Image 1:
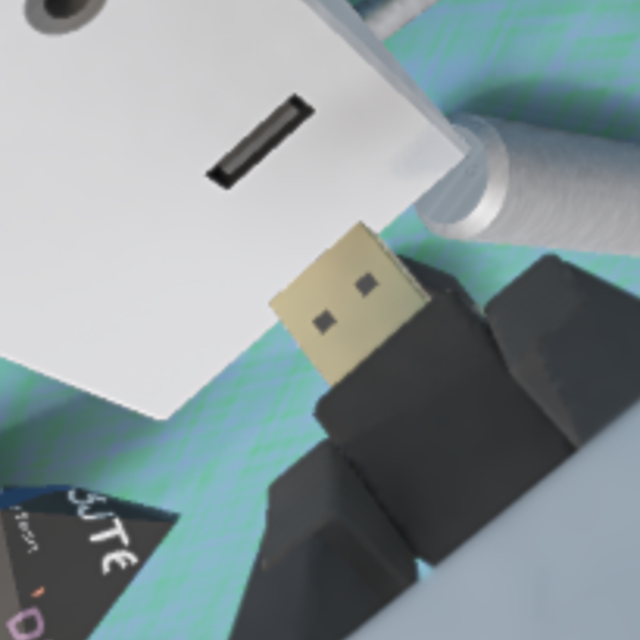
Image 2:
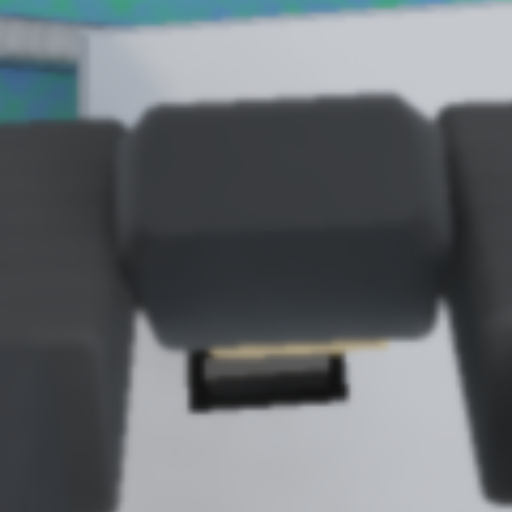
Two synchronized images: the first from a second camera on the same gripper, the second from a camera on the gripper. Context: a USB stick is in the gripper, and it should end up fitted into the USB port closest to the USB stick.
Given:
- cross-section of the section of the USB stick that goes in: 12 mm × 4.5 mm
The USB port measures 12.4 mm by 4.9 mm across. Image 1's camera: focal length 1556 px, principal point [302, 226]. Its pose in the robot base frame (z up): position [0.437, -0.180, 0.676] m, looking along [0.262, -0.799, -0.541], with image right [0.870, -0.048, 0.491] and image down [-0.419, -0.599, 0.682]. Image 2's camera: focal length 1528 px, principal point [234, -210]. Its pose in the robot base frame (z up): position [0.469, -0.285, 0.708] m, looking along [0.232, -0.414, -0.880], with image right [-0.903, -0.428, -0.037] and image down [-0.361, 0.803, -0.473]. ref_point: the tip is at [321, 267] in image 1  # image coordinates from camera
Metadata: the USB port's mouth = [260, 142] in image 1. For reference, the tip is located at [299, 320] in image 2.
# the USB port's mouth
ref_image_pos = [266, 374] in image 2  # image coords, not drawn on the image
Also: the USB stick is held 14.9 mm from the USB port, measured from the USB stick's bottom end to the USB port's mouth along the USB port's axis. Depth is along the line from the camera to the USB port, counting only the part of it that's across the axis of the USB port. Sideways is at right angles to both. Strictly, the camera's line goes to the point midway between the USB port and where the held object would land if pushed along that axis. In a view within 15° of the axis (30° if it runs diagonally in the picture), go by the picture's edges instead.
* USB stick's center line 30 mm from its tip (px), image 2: [280, 191]
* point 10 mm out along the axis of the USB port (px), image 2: [264, 355]
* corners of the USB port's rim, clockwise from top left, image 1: [202, 175], [294, 91], [317, 110], [227, 191]

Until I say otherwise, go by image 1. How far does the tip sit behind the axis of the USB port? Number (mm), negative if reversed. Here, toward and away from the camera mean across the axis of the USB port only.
2

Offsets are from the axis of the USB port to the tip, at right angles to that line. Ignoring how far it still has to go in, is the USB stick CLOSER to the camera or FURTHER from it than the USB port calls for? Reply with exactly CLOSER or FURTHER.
FURTHER
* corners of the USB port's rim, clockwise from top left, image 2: [184, 347], [344, 335], [350, 402], [187, 414]

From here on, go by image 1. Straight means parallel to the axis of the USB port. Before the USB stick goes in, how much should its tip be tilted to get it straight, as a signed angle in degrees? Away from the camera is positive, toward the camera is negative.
+3°

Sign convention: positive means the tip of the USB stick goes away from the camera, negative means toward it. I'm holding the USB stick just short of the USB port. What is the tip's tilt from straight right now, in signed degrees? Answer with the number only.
-3

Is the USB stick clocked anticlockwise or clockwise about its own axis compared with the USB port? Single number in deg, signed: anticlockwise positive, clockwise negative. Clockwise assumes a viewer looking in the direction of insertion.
-2

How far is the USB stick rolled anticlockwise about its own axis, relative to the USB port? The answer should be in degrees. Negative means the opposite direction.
-2
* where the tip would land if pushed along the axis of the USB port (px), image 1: [248, 165]
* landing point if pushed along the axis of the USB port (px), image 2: [299, 352]

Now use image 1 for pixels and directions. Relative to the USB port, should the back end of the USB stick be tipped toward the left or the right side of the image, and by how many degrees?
Toward the left side, 2 degrees

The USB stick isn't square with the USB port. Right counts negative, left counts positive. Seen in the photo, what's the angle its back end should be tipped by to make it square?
2°
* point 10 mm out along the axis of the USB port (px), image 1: [309, 210]

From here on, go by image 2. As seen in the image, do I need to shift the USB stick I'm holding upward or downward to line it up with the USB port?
downward
